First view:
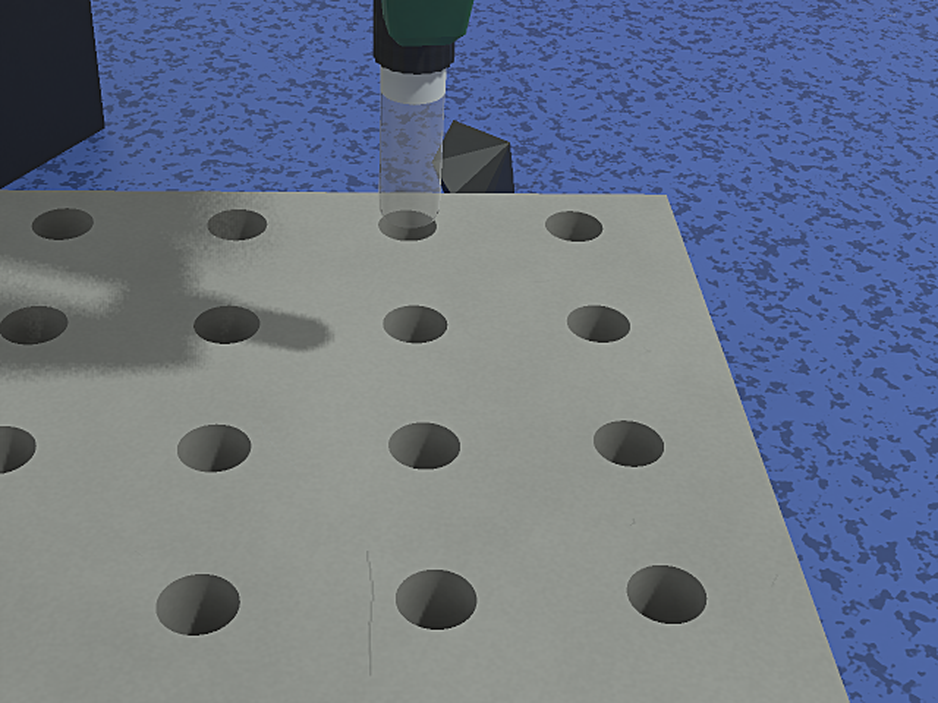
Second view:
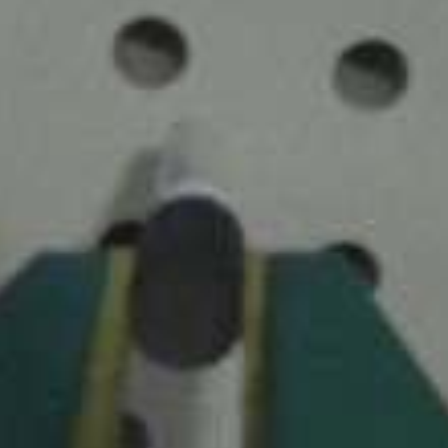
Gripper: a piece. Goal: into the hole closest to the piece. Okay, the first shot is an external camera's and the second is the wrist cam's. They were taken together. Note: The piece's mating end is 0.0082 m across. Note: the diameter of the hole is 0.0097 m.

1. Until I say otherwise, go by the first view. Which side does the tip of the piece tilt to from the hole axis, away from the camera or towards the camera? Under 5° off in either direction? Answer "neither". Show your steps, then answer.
Tip at (409, 213)
20 mm back along its center line: (413, 78)
If it were straight, that would be at (413, 78)
The difference has a component of 0.0 px away from the camera
At about 3.53 px/mm, that's 0.0 / 3.53 = 0.0 mm
Its rear end leans asin(0.0 / 20) = 0° that way
Answer: neither

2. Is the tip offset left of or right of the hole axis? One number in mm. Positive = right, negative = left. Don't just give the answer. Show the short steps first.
Tip at (409, 213), hole at (415, 324)
Gap along the axis ≈ 23.8 mm
Pushed straight in, it lands at (404, 353)
Its miss has a component of 9.3 px left
Scale that way ≈ 6.8 px/mm
Offset = 9.3 / 6.8 = 1.4 mm
Answer: -1.4

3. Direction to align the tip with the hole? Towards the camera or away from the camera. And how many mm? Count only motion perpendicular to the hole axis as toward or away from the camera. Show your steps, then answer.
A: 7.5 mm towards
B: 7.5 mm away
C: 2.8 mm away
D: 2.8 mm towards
The first view: tip at (409, 213), hole at (415, 324)
The second view: tip at (200, 147), hole at (150, 53)
Let g be the gap along the axis, d the offset away from the first view's camera, and s the offset to the right in the first view
s ≈ -1.4 mm
In the first view it looks 14.9 mm out along the axis: 0.81 g + 0.59 d = 14.9
In the second view it looks 7.5 mm across the axis (right is positive): -1.0 d - 0.03 s = 7.5
Solving: g = 23.8 mm, d = -7.5 mm
Answer: B

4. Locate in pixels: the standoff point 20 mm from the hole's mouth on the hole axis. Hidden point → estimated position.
(419, 209)

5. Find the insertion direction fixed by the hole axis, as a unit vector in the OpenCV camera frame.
[-0.06, 0.80, 0.60]

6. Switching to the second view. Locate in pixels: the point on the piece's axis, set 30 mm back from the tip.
(189, 277)

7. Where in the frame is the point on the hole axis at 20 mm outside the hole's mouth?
(138, 112)

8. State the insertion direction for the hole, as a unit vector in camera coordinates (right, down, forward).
[0.01, -0.28, 0.96]

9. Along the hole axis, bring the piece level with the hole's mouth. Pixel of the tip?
(207, 72)
